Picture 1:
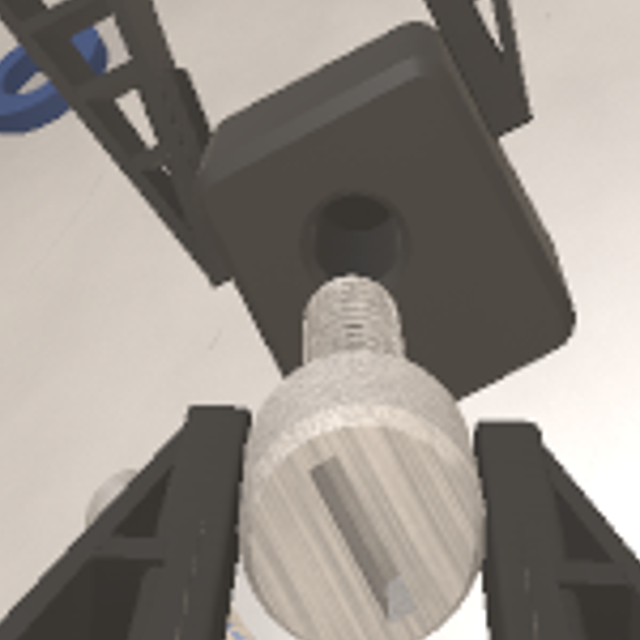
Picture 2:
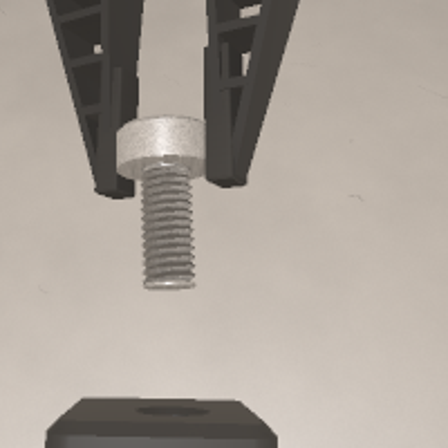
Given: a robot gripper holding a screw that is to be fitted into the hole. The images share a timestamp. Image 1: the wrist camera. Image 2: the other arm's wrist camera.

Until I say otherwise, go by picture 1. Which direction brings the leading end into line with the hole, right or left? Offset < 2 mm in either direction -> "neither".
neither

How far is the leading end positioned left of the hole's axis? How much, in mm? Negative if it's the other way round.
0.1

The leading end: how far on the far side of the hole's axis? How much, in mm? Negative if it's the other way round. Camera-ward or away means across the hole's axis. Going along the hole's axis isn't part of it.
-2.0

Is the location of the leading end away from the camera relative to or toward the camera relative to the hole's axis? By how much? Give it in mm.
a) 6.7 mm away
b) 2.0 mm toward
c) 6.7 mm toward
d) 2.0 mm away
b

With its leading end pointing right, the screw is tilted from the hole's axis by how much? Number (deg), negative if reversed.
-3

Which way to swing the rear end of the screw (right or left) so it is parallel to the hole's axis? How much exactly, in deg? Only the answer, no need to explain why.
left, 3 degrees
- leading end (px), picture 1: [351, 322]
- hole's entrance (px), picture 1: [355, 245]
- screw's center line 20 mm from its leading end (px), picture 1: [357, 427]
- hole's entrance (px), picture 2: [172, 411]
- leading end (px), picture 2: [169, 287]
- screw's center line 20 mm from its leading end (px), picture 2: [166, 195]
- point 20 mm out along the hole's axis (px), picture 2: [173, 306]
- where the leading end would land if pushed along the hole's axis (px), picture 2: [168, 412]
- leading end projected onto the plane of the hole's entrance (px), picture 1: [355, 231]

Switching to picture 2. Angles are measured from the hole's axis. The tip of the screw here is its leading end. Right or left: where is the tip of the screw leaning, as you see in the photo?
right

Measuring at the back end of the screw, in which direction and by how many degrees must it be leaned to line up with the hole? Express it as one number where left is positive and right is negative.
-3°
